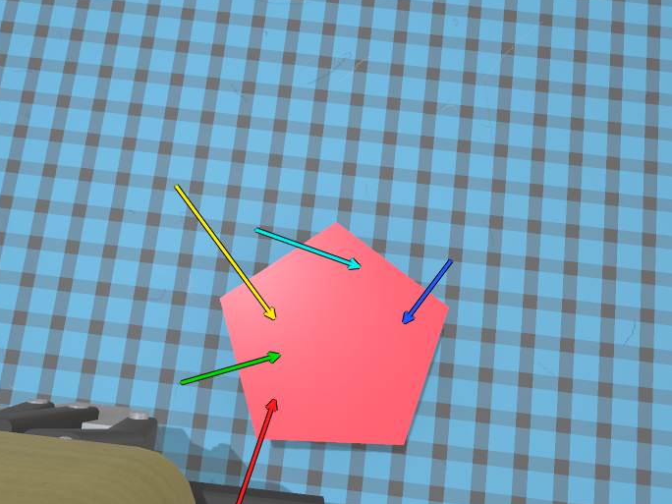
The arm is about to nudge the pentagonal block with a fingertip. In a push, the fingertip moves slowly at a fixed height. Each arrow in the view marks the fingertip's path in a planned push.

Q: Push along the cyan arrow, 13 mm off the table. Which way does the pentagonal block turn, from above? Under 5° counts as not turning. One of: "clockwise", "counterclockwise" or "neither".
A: clockwise

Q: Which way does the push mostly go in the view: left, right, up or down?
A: right

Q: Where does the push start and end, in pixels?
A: From (256, 229) to (358, 266)
